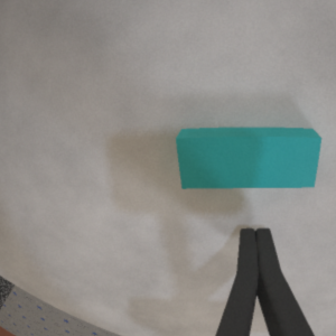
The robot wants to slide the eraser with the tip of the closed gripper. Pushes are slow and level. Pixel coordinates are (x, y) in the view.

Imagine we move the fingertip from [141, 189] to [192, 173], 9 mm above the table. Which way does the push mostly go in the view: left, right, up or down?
right

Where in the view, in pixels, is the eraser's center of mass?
[248, 157]

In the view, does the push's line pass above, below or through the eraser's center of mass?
Through it

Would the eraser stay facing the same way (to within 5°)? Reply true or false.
true
